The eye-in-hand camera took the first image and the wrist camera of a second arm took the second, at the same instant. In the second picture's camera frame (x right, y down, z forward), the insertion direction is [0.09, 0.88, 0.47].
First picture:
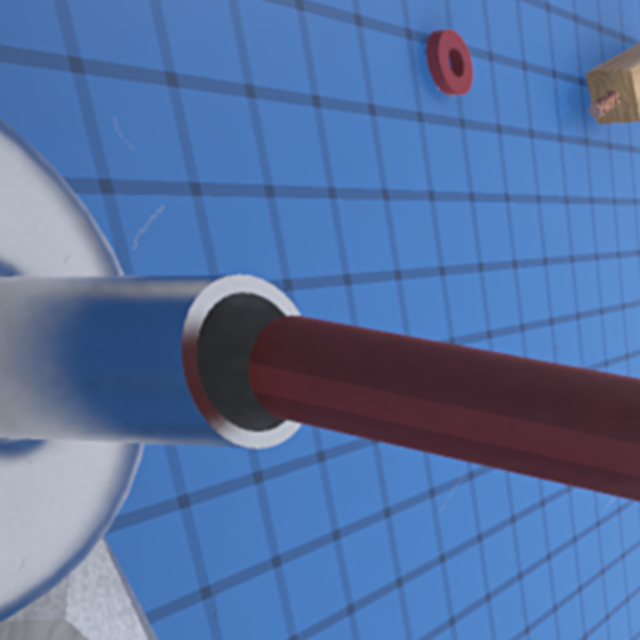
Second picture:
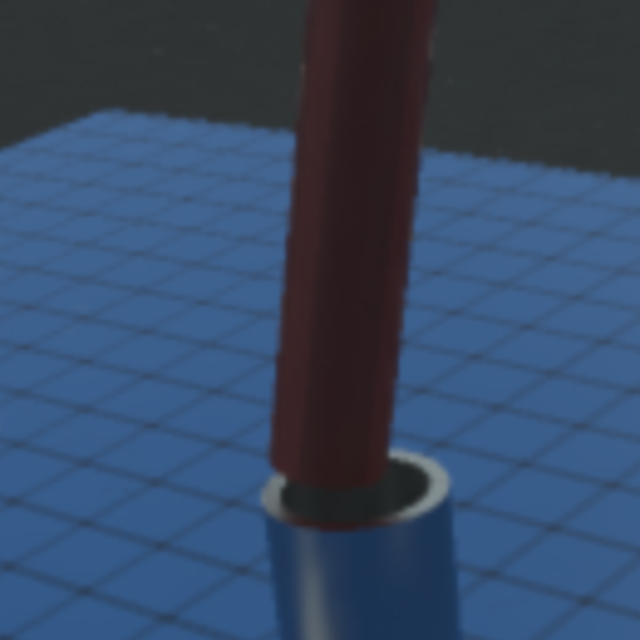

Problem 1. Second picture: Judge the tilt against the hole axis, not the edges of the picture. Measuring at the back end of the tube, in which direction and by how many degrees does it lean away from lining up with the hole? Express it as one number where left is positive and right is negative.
-11°
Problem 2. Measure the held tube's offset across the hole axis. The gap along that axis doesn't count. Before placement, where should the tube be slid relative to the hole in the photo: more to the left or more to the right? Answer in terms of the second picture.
It should be slid more to the right.
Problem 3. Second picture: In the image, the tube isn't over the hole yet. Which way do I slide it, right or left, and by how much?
Right, 2.1 mm
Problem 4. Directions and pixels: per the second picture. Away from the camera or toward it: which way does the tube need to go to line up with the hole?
toward
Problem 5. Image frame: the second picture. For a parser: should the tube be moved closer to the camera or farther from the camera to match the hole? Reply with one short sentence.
It should be moved closer to the camera.
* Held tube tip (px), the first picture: [295, 368]
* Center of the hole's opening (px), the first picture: [254, 363]
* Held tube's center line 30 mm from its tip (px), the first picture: [557, 423]
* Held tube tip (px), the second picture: [327, 463]
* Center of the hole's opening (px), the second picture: [355, 488]
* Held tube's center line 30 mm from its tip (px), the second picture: [361, 118]
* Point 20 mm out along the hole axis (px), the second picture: [332, 261]
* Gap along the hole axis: 1.1 mm
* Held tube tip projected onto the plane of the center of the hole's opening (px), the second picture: [329, 475]
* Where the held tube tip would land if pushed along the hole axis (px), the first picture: [285, 368]
